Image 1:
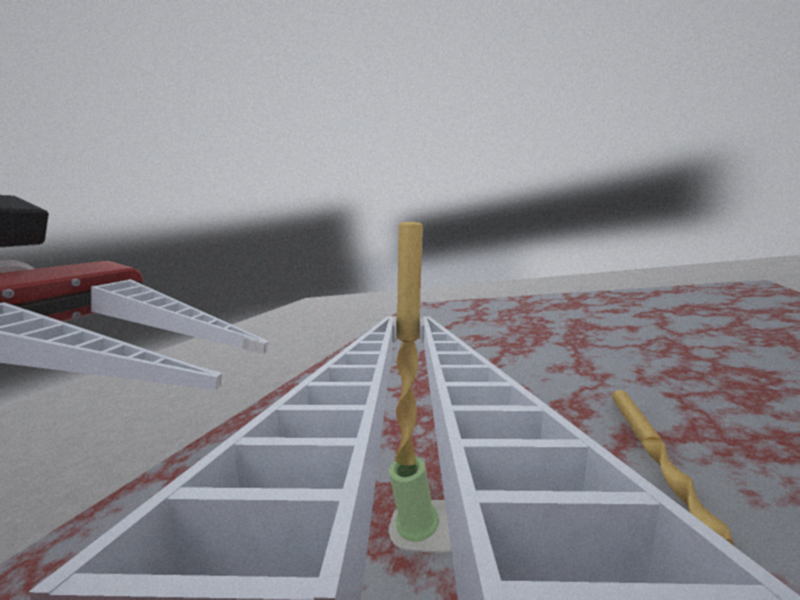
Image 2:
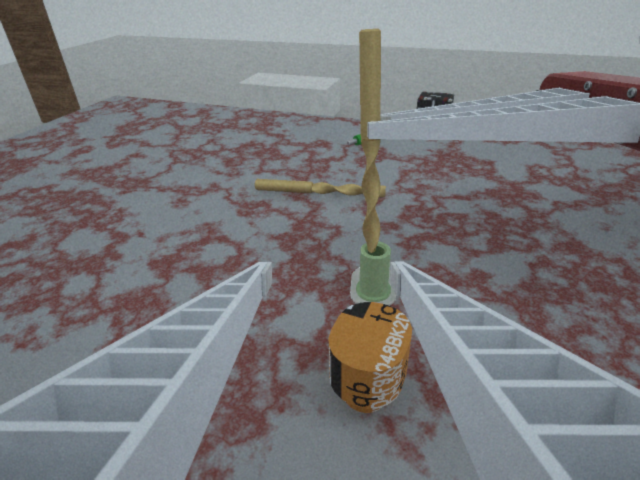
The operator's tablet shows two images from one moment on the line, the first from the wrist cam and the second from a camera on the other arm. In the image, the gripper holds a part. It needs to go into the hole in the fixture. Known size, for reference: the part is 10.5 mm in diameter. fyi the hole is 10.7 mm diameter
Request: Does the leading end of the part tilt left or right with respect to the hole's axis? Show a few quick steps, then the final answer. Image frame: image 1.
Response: Leading end at [405, 461]
50 mm back along its center line: [407, 368]
If it were straight, that would be at [387, 370]
The difference has a component of 20.1 px right
At about 2.12 px/mm, that's 20.1 / 2.12 = 9.5 mm
Its back end leans asin(9.5 / 50) = 11° that way, so its leading end points left
Answer: Left
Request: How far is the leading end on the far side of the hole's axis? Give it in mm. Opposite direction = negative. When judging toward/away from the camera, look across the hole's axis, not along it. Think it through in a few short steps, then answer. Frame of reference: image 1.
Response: Image 1: leading end at [405, 461], hole at [406, 467]
Image 2: leading end at [371, 248], hole at [375, 249]
Let g be the gap along the axis, d the offset away from image 1's camera, and s the offset to the right in image 1
s ≈ -0.3 mm
In image 1 it looks 2.6 mm out along the axis: 0.79 g + 0.62 d = 2.6
In image 2 it looks -2.5 mm across the axis (right is positive): -0.94 d - 0.35 s = -2.5
Solving: g = 1.1 mm, d = 2.8 mm
Answer: 2.8
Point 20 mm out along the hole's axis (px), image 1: [399, 431]
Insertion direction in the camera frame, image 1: [0.17, 0.97, 0.20]
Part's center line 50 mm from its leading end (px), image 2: [370, 166]
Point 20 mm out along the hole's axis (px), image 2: [377, 221]
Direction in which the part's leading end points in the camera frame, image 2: [0.05, 0.91, 0.41]
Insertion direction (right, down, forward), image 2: [0.03, 0.82, 0.57]
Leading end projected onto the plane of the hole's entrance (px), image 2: [371, 250]
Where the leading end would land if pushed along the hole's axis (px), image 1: [405, 463]
